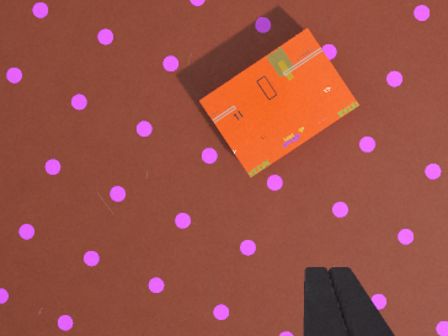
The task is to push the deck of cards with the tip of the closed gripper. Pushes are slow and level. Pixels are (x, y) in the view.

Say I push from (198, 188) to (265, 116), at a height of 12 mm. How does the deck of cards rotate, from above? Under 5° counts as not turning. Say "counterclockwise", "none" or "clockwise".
none
